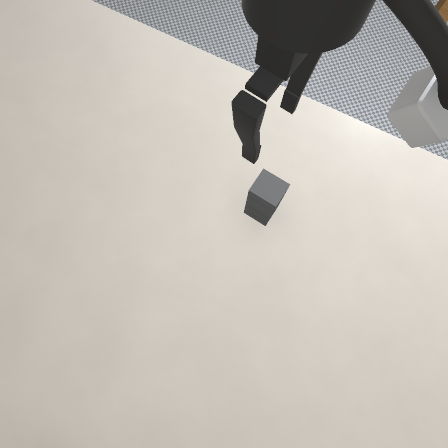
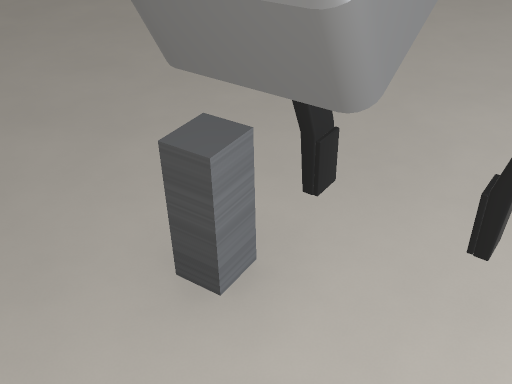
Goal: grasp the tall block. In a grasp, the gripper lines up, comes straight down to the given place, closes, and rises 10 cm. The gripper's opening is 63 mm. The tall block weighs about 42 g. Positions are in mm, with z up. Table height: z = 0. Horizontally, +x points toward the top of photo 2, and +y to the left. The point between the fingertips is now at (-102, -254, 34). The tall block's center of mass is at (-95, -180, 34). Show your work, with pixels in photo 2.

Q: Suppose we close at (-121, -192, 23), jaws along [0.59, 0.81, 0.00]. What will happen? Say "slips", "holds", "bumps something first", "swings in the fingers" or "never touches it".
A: Open fingertips: (182, 239) and (311, 302)
Their height above the table: 23 mm
Way in: a finger hits the tall block at (183, 136).
Answer: bumps something first
